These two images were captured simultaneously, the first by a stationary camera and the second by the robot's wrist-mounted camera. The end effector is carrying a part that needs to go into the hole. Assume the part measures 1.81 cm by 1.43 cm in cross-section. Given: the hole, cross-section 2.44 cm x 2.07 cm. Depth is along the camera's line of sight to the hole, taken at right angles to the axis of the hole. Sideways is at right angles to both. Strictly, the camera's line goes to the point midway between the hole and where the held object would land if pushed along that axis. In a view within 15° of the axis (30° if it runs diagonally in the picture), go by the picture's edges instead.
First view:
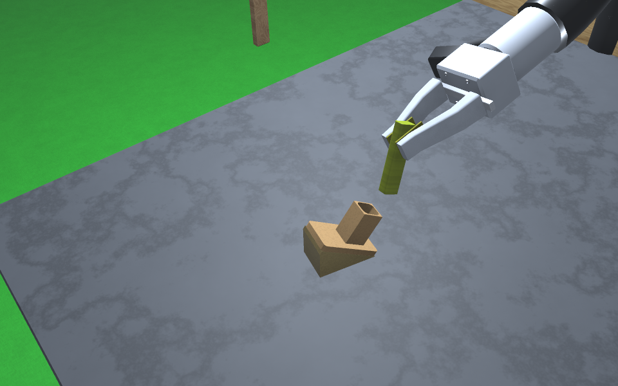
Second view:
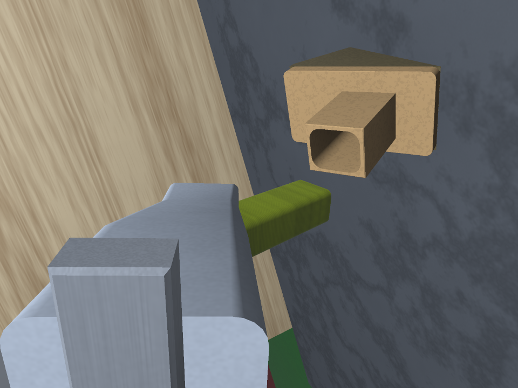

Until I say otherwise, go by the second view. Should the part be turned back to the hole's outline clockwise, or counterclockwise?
counterclockwise
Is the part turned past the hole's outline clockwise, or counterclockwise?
clockwise
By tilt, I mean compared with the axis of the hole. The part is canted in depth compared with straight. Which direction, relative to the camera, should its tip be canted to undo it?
Toward the camera
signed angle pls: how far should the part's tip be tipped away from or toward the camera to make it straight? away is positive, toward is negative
-4°
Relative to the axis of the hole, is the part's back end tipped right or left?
left
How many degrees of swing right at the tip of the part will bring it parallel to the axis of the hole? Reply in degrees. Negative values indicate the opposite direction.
-18
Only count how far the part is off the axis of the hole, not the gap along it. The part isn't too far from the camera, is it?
Yes, it is.
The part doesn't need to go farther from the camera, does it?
No, it doesn't.
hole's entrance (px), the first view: (368, 208)
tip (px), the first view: (387, 192)
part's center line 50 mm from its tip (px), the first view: (398, 148)
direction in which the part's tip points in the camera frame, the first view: [-0.18, 0.92, 0.35]
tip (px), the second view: (312, 200)
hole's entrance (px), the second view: (334, 151)
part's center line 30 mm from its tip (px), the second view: (261, 221)
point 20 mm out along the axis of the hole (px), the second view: (314, 172)
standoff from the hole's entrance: 30.2 mm
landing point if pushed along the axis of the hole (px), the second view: (342, 166)
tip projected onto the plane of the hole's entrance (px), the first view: (373, 213)
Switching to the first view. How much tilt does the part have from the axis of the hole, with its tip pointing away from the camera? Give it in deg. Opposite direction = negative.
-1
